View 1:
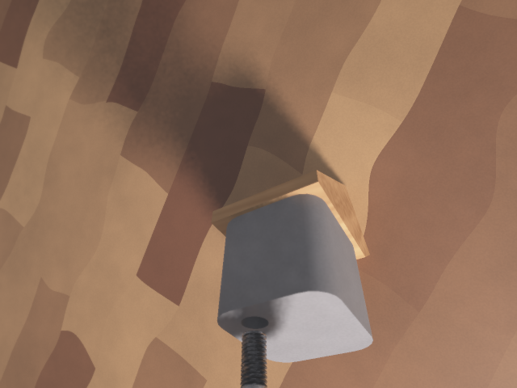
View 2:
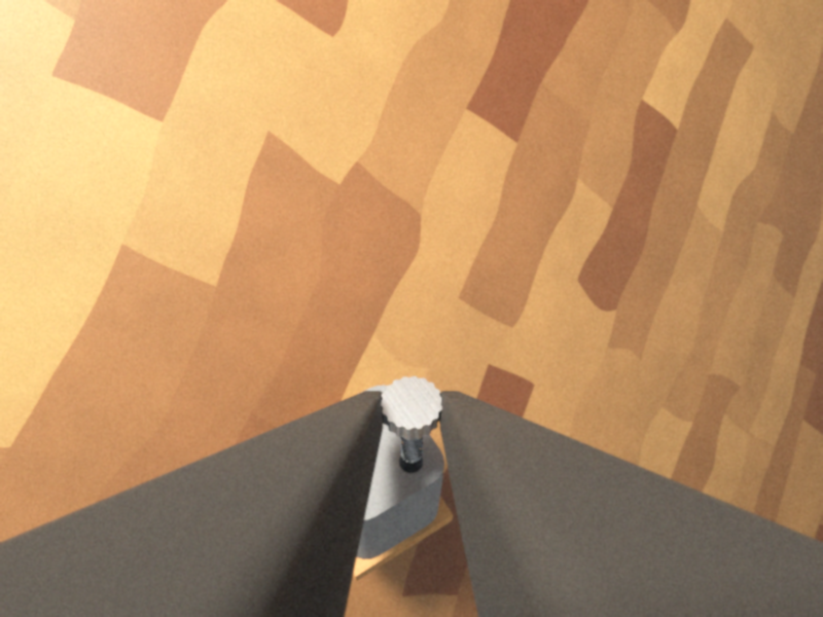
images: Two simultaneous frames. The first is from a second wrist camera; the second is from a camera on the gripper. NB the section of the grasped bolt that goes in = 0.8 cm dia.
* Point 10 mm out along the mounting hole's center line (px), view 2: (411, 447)
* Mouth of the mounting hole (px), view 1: (254, 322)
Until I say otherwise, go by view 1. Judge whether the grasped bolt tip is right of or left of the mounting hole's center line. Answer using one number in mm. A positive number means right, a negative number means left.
0
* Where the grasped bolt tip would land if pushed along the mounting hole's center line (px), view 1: (254, 325)
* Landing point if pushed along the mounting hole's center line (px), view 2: (411, 457)
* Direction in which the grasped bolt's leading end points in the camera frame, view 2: [0.00, 0.70, 0.71]
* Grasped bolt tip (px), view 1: (254, 335)
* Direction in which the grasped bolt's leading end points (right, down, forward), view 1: [0.01, -0.70, 0.71]
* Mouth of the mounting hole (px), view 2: (411, 461)
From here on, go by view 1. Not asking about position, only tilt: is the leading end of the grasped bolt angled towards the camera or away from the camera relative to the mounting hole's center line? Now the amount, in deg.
Away, 1.2°
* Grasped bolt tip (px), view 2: (411, 452)
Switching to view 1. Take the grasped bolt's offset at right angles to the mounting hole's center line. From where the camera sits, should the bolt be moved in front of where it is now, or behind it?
in front
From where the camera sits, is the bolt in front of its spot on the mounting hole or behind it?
behind
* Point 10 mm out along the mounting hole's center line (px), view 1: (254, 354)
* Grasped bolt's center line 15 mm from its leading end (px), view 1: (253, 386)
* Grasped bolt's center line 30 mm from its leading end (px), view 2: (411, 406)
